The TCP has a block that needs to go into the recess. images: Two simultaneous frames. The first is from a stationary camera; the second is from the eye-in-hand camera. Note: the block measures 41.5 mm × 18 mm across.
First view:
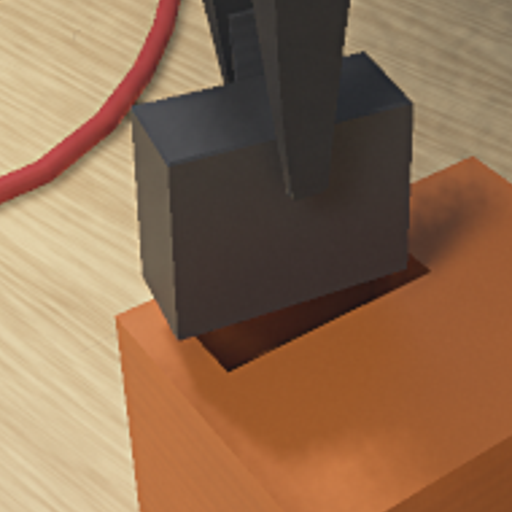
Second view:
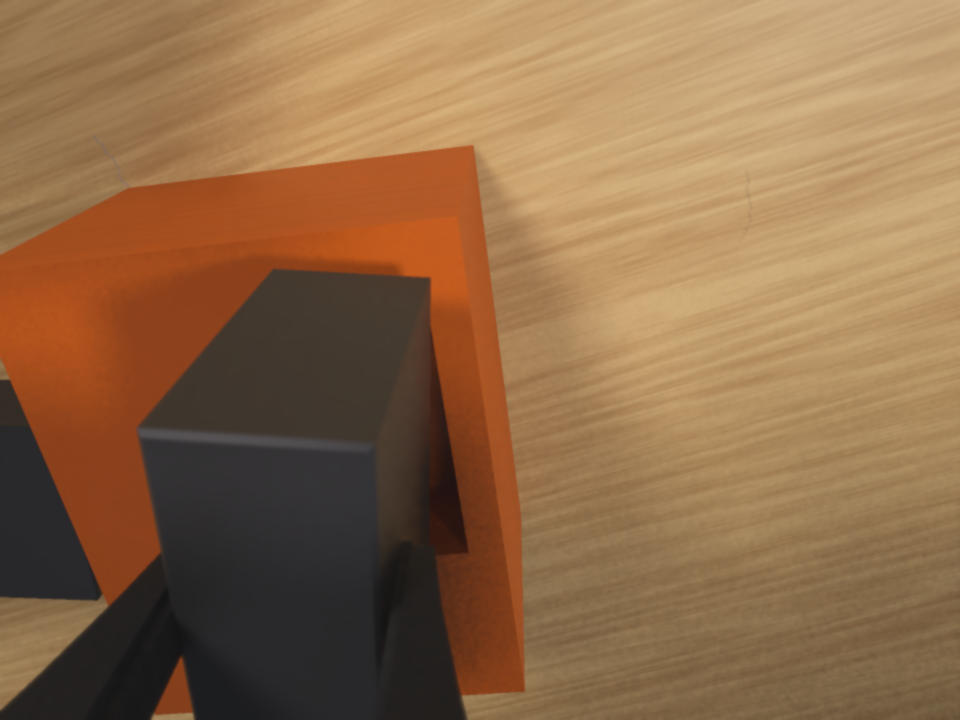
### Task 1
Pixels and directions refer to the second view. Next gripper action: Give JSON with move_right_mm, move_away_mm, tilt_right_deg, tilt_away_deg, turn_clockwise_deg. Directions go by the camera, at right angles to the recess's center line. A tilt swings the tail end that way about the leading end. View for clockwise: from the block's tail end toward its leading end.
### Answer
{"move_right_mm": 3.1, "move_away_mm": 5.1, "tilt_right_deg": 1, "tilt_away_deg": -2, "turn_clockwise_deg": -9}
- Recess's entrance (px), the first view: x=304, y=291
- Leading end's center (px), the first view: x=275, y=274
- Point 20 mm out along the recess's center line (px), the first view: x=300, y=199
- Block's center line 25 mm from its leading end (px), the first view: x=274, y=154
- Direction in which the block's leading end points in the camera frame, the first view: [-0.05, 0.89, 0.46]
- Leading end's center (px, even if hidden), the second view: x=359, y=426
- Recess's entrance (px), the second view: x=380, y=436
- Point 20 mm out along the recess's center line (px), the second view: x=354, y=528
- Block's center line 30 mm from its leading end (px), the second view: x=293, y=600
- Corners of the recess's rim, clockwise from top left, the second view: x=278, y=301, x=423, y=285, x=468, y=553, x=345, y=562
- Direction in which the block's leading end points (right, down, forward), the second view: [0.06, -0.45, 0.89]
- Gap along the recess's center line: 7 mm
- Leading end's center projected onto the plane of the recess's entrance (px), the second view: x=368, y=399
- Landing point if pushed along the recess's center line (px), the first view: x=277, y=307
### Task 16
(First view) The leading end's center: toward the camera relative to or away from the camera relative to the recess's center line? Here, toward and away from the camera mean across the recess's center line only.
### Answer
Toward
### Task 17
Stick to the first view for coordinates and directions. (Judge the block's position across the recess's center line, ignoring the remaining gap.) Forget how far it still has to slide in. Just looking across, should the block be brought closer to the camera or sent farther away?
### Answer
farther away
